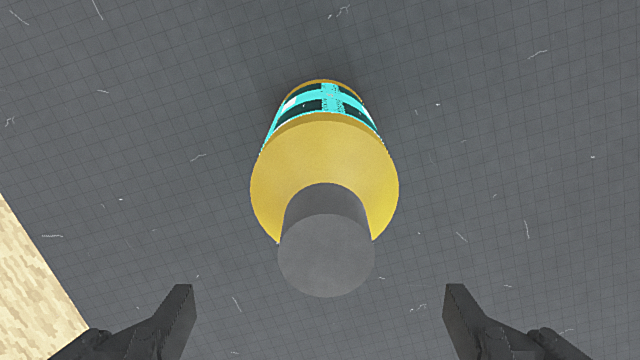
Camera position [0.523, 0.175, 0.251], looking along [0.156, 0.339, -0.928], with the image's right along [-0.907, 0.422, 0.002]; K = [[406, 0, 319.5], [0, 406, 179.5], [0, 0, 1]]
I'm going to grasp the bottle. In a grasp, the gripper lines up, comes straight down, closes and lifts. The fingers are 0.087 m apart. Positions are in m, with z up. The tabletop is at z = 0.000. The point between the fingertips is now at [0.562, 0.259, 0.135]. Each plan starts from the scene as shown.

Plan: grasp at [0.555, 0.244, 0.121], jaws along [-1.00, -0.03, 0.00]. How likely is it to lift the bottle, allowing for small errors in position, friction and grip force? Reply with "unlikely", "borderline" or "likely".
borderline

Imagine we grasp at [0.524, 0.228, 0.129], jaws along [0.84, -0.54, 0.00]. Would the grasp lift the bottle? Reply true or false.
false

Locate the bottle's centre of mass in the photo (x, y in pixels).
[323, 158]

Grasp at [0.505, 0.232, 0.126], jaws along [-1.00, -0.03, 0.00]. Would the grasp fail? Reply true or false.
true

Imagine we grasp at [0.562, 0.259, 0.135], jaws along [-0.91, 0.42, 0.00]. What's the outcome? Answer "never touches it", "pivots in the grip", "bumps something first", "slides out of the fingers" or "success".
never touches it

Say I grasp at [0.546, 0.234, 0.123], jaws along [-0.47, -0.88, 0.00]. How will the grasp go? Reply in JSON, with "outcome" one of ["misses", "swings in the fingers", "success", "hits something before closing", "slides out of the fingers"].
{"outcome": "success"}

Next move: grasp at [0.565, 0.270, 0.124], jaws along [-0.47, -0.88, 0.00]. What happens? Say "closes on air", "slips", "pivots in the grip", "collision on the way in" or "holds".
collision on the way in

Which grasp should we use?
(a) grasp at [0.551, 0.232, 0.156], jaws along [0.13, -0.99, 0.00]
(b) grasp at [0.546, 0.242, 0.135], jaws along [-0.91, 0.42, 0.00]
(b)

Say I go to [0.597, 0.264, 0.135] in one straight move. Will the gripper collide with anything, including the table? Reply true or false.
false

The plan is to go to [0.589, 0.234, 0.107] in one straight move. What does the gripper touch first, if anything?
The bottle
